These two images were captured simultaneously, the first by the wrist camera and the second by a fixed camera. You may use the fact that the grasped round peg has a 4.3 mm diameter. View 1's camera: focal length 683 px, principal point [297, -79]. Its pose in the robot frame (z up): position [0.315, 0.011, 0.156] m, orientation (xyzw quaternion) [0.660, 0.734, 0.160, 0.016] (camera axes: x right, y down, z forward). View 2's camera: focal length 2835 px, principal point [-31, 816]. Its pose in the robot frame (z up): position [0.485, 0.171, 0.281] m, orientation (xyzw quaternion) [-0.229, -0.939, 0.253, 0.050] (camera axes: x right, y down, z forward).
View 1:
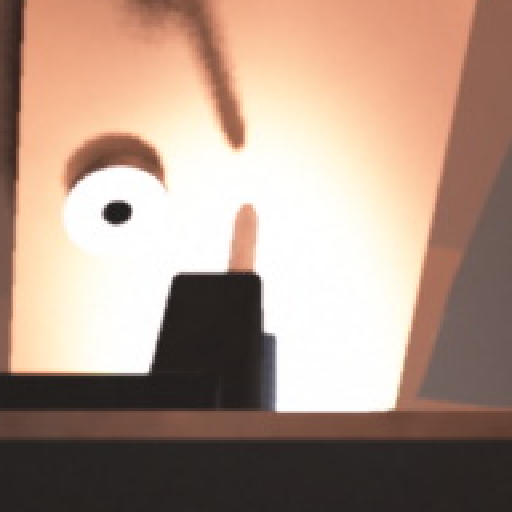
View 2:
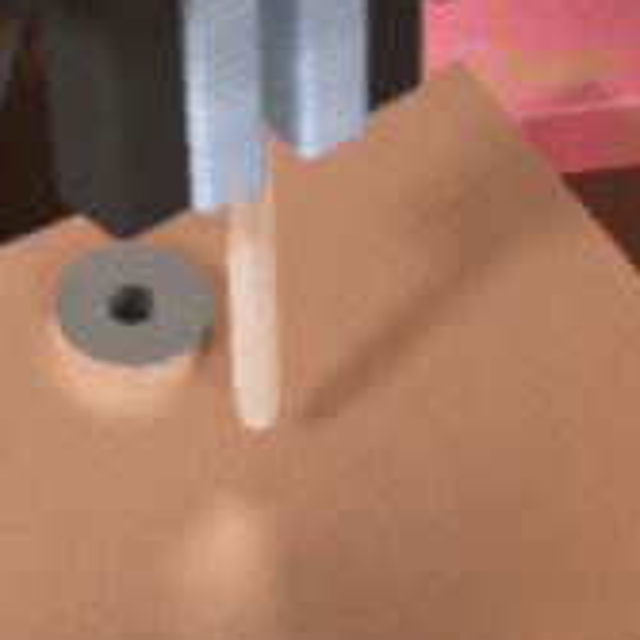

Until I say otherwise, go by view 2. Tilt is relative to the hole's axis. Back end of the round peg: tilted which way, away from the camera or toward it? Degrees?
Away from the camera, 9.2°
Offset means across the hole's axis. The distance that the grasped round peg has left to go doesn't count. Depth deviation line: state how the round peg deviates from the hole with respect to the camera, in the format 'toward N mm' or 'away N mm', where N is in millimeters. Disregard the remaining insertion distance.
toward 15.7 mm
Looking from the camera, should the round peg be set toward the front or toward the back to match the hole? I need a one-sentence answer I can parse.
It should be set toward the back.
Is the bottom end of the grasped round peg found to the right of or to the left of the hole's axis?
Right
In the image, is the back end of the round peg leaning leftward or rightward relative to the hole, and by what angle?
Leftward, 5.9°
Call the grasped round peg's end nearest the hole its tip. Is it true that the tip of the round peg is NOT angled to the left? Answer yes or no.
yes
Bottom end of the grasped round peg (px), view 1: [247, 209]
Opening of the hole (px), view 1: [117, 212]
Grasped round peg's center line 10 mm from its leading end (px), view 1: [242, 253]
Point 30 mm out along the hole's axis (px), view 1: [101, 380]
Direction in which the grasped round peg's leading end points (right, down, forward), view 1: [0.00, -0.24, 0.97]
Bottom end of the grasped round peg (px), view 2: [258, 418]
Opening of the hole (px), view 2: [132, 304]
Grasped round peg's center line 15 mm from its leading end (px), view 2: [253, 298]
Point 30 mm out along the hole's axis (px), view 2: [141, 89]
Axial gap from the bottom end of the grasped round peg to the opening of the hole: 3.0 mm
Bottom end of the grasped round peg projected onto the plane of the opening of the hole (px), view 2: [256, 437]
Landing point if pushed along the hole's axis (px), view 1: [245, 197]
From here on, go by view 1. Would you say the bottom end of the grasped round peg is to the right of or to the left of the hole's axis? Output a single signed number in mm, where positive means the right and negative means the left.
20.5
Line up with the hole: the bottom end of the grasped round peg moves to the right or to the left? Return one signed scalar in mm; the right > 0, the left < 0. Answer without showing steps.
-20.5
